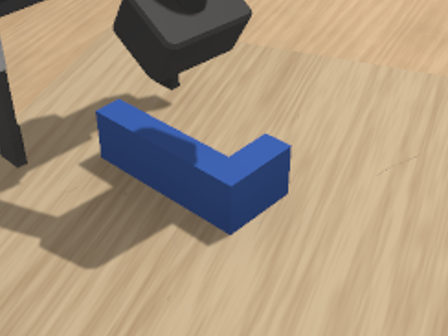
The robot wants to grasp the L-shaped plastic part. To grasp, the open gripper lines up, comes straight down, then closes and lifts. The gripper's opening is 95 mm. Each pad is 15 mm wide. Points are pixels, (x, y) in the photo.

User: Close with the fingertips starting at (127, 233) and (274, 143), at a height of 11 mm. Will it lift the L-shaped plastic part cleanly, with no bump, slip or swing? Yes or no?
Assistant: Yes
